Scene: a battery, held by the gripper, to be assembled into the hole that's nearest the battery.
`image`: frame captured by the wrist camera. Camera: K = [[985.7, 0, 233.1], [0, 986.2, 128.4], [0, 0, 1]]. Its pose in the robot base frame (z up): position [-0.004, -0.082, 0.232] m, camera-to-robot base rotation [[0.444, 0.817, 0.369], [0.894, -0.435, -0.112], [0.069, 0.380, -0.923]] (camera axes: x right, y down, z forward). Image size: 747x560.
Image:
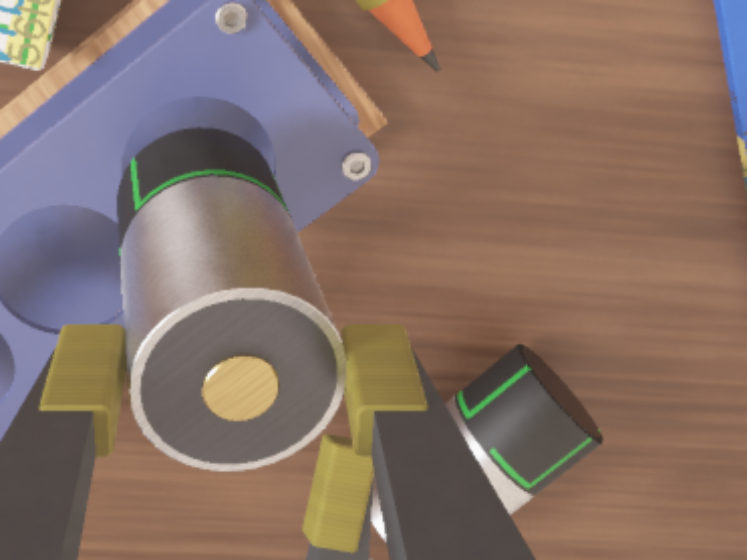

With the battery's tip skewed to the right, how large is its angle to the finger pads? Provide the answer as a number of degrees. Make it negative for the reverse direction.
-8
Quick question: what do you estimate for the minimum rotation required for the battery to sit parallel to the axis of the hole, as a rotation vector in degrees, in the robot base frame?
[3, -2, 0]
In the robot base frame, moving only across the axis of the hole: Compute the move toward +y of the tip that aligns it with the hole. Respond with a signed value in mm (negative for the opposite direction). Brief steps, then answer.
Move to the right ≈ 0.9 mm, along [0.39, 0.92, 0.00]
Move further from the camera ≈ 0.4 mm, along [0.92, -0.39, 0.00]
y: 0.9 × 0.92 + 0.4 × -0.39 = 0.7 mm
Final answer: 0.7
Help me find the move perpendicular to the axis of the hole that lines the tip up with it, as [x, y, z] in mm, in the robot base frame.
[0.7, 0.7, 0.0]
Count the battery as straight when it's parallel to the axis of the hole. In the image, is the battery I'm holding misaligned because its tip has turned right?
No
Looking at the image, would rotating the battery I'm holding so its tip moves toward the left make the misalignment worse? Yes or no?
Yes
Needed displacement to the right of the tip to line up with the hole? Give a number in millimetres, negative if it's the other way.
0.9
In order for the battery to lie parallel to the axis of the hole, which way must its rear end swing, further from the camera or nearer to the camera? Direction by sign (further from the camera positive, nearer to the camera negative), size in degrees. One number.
-1
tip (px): [197, 200]
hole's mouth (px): [199, 169]
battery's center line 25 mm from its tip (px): [211, 262]
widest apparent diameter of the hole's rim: 154 px
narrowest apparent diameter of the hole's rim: 139 px
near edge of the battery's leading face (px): [191, 127]
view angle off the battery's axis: 27°
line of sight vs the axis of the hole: 25°
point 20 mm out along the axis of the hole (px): [202, 210]
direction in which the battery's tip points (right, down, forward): [-0.14, -0.38, 0.91]
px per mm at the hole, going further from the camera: 4.1
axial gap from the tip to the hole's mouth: 16.2 mm
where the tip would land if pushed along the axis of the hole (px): [194, 167]
